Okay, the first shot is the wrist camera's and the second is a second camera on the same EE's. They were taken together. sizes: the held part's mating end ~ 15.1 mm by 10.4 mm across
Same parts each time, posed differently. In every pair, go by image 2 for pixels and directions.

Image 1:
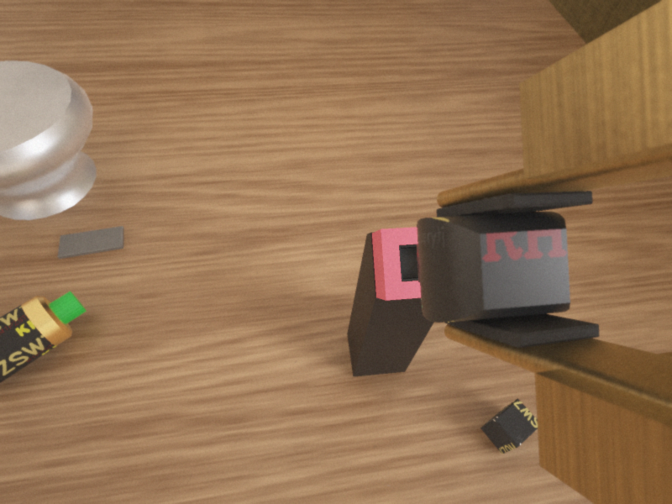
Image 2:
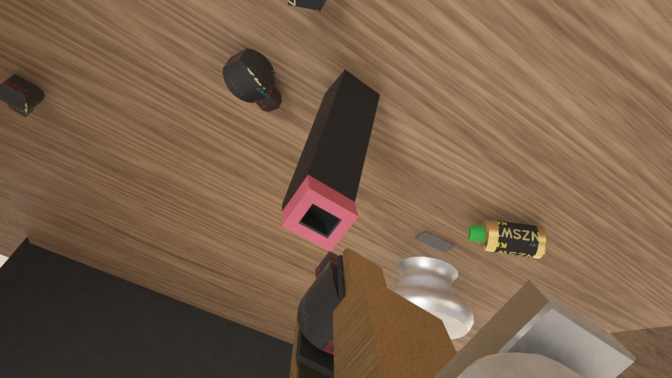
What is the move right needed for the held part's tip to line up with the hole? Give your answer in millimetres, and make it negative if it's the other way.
-4.4
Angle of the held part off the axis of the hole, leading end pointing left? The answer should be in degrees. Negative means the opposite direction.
2
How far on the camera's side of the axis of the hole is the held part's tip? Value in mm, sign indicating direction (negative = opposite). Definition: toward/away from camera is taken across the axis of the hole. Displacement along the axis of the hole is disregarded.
-3.6
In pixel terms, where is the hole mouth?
(320, 221)
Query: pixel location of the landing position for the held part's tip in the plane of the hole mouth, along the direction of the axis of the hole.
(329, 226)

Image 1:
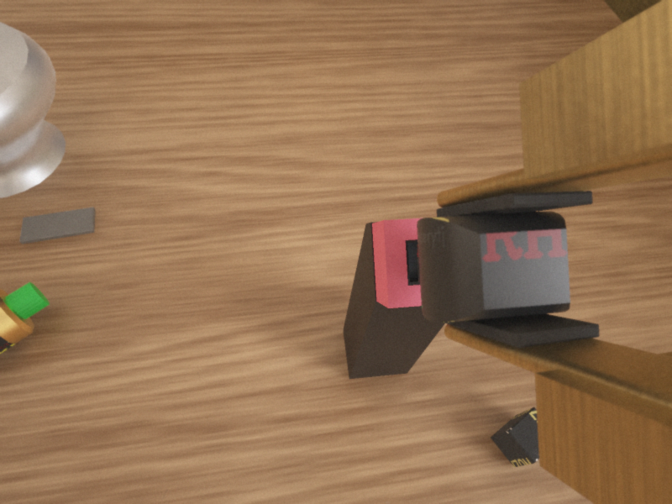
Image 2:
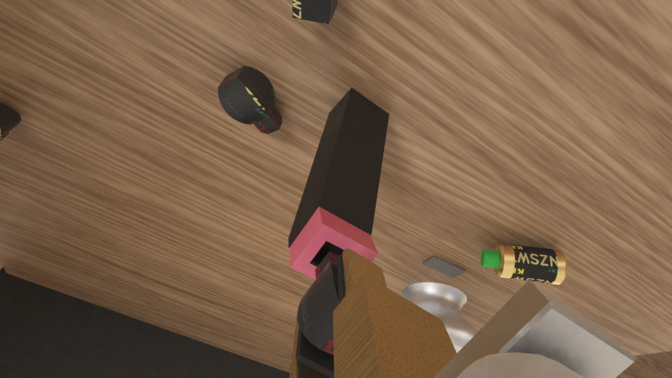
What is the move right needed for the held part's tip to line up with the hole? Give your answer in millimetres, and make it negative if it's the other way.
0.0
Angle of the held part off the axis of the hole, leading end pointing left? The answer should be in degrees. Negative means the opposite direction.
0
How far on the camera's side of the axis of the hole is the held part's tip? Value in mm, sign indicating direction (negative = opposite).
0.0
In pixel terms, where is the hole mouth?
(334, 260)
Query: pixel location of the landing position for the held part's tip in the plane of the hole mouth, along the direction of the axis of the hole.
(334, 260)

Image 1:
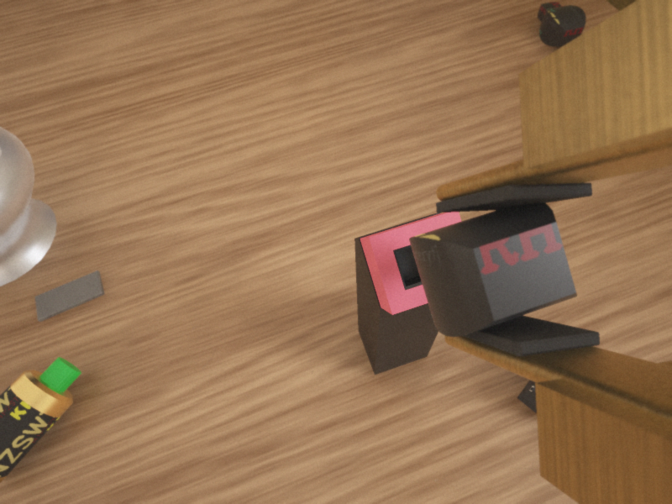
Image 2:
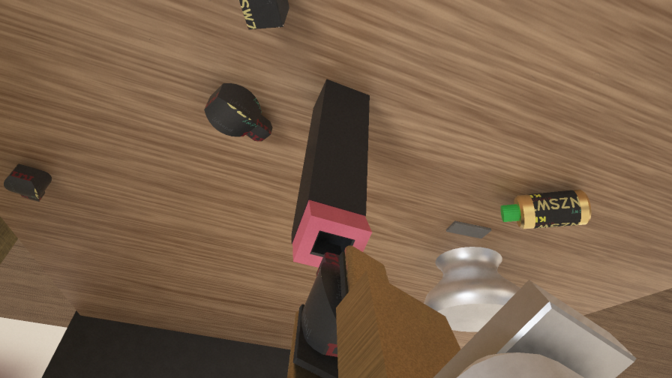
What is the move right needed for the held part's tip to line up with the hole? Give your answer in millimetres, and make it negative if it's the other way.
0.1
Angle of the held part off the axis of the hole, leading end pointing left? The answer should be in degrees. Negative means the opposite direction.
0
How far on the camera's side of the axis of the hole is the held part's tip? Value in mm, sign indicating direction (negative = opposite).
-0.1
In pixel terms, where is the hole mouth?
(332, 246)
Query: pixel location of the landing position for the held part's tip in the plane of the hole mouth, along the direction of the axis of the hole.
(332, 247)
